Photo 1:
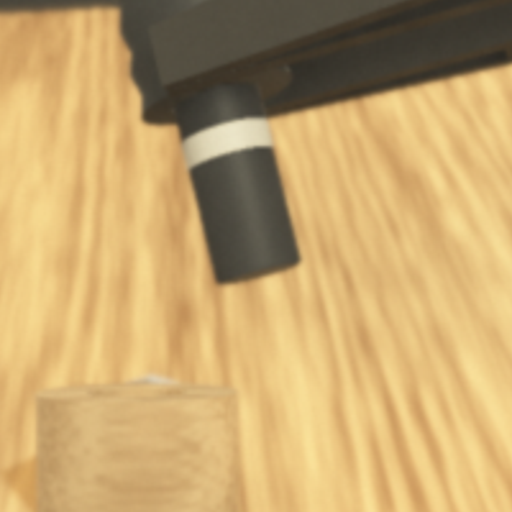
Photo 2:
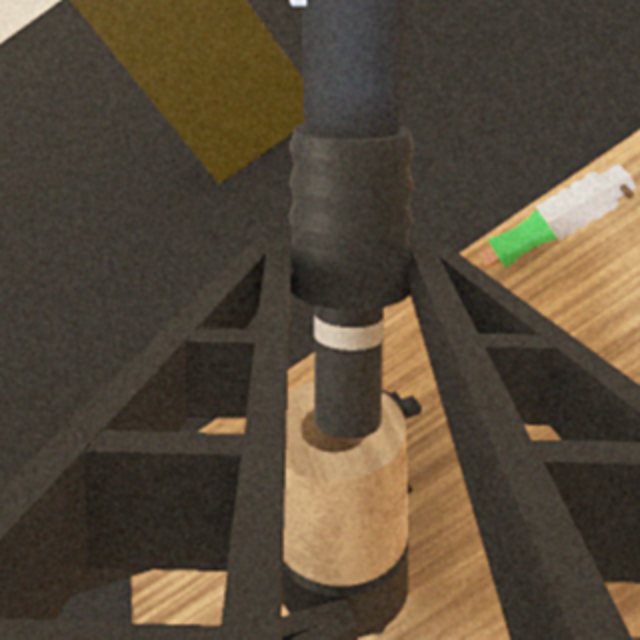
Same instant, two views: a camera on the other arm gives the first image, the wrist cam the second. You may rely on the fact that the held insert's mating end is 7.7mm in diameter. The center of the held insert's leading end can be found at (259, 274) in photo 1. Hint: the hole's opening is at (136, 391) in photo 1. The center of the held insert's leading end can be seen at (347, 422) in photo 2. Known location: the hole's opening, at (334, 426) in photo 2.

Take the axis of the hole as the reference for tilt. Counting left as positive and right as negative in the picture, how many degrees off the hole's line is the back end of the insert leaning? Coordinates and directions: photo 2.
-4°
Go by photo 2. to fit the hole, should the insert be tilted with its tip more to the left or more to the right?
right
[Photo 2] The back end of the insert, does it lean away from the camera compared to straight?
Yes
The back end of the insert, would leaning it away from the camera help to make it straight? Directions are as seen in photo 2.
No
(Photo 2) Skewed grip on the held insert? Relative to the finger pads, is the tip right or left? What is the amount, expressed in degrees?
0°
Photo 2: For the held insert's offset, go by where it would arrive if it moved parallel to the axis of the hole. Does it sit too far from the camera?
No.
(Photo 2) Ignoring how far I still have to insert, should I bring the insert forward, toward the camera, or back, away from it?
I should bring it back.
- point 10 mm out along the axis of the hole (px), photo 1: (135, 279)
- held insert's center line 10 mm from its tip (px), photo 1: (231, 164)
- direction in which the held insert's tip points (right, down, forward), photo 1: [0.23, 0.97, -0.03]
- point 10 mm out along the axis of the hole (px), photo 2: (330, 362)
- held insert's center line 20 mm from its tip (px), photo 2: (350, 251)
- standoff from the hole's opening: 10.2 mm
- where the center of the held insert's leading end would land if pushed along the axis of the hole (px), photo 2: (351, 491)
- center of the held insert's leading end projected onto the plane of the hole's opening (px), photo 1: (259, 390)
